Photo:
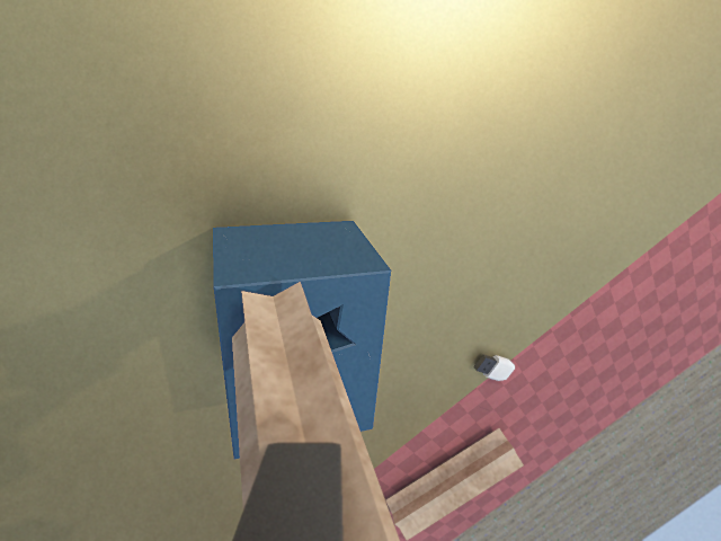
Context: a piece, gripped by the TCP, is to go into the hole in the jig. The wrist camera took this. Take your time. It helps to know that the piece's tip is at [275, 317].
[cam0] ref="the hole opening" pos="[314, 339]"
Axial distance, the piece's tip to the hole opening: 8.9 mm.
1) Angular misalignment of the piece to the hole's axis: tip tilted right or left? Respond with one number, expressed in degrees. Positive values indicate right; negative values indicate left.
+1
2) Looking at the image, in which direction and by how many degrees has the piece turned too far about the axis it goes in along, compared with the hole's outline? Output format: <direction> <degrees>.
counterclockwise 5
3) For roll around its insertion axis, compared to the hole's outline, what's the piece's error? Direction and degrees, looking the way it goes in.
Counterclockwise 5°
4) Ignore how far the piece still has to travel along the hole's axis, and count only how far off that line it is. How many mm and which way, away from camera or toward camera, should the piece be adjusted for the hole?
22 mm away from the camera.
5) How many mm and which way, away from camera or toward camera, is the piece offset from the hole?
22 mm toward the camera.
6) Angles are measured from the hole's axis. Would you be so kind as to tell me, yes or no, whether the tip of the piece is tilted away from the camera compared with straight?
No
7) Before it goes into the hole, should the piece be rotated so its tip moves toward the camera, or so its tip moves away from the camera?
It should be rotated so its tip moves away from the camera.
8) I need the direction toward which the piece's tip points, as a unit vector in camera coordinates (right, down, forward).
[-0.31, -0.50, 0.81]
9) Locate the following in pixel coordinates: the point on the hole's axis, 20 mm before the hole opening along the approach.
[325, 372]
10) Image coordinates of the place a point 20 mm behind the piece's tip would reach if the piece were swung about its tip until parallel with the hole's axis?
[284, 353]
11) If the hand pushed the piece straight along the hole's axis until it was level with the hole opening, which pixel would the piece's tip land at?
[272, 304]
